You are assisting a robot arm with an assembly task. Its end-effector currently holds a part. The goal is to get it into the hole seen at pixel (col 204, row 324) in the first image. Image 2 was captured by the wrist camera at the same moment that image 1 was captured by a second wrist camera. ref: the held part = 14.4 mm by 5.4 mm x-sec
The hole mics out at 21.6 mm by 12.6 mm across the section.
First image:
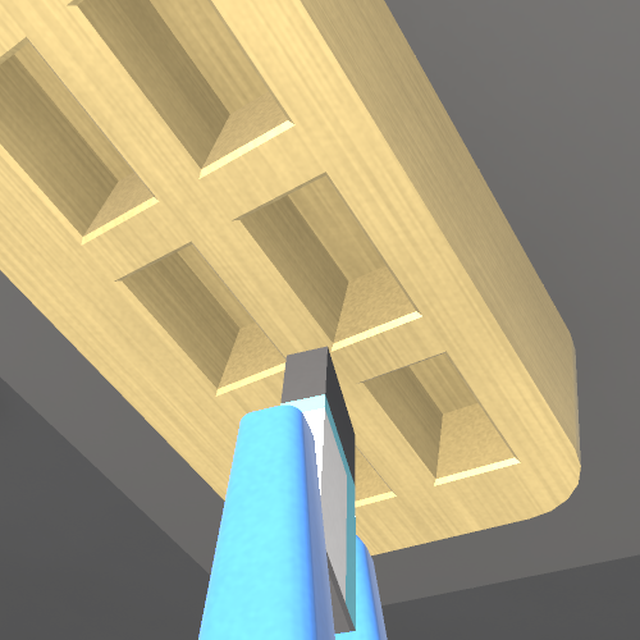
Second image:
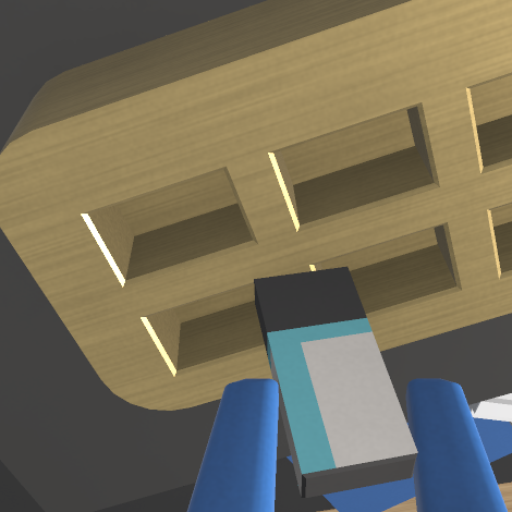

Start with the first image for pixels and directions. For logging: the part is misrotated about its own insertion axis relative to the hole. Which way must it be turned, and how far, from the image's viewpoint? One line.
counterclockwise 17 degrees

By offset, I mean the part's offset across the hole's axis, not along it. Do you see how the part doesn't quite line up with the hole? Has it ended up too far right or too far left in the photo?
It's ended up too far right.

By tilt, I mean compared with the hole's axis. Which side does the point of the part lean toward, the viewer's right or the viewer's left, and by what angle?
The viewer's left, 5°

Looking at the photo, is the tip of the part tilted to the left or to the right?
To the left.

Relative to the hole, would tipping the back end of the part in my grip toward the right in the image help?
No

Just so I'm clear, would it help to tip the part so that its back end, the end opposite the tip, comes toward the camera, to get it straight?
No

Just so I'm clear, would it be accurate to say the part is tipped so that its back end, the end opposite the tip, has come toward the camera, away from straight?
Yes
